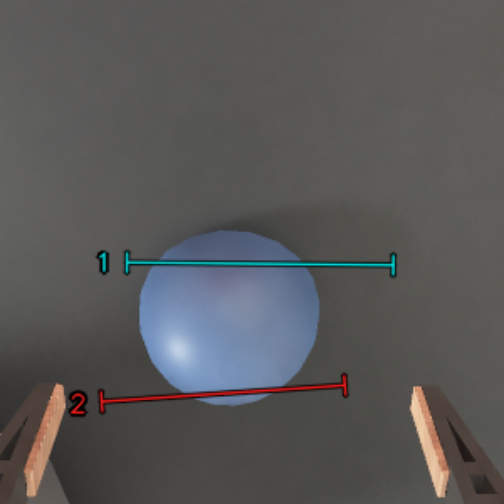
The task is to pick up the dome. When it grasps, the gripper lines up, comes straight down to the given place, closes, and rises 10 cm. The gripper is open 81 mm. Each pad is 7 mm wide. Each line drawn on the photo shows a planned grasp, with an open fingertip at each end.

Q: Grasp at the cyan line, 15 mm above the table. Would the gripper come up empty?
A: Yes
